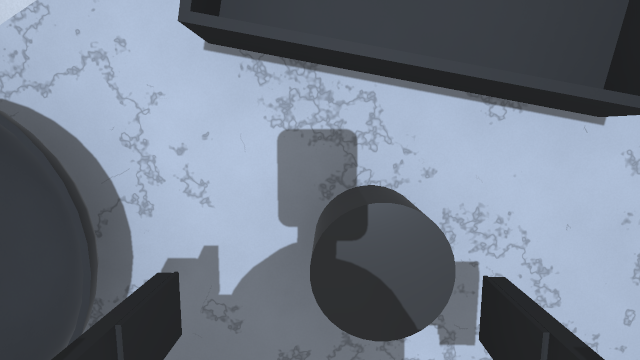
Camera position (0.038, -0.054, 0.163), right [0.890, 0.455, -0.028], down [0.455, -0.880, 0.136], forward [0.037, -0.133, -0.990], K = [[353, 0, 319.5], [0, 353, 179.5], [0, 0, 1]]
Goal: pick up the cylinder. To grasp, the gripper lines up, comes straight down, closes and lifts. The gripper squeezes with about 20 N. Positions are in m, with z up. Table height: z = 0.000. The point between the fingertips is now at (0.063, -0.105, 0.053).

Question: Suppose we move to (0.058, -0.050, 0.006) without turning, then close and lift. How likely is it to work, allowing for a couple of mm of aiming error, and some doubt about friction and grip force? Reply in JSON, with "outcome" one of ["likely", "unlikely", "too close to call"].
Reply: {"outcome": "unlikely"}

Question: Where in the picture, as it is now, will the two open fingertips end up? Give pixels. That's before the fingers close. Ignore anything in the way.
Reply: (262, 143) and (488, 143)

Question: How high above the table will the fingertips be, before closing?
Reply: 0.006 m
